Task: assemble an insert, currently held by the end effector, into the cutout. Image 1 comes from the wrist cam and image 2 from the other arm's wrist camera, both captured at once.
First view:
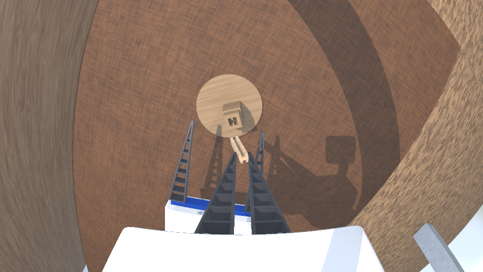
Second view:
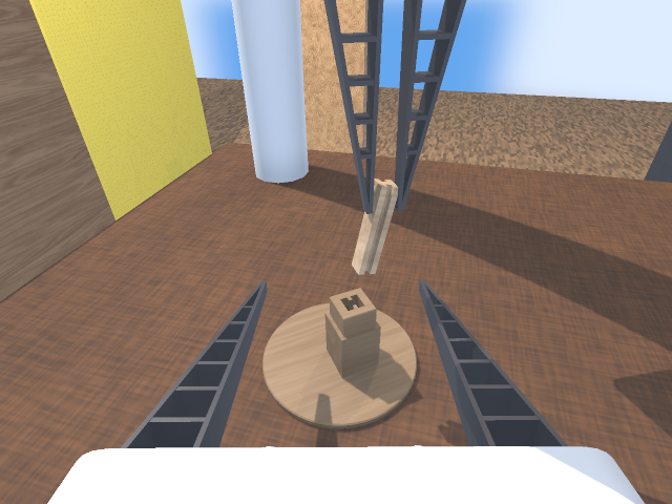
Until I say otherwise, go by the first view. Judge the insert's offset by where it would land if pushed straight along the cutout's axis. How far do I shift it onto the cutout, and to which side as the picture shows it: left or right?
3.5 mm to the left
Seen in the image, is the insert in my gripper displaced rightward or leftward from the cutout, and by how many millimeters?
Rightward, 3.5 mm
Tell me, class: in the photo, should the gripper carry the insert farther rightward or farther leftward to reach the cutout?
It should carry it farther leftward.
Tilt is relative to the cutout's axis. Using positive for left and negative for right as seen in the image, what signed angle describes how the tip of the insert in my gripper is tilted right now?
12.4°
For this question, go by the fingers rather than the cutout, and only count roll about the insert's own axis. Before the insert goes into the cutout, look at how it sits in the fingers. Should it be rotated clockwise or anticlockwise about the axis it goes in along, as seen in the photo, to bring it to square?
It should be rotated clockwise.
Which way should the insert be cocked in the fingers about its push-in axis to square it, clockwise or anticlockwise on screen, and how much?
clockwise, 10.3°
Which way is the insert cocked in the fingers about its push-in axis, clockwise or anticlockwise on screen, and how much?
anticlockwise, 10.3°
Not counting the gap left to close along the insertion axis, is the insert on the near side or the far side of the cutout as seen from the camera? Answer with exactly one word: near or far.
far
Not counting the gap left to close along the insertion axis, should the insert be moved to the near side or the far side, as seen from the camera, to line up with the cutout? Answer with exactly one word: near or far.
near
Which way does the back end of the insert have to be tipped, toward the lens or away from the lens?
Away from the lens
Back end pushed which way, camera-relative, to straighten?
Away from the camera.
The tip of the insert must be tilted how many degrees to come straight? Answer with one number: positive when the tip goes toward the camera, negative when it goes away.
+4.5°
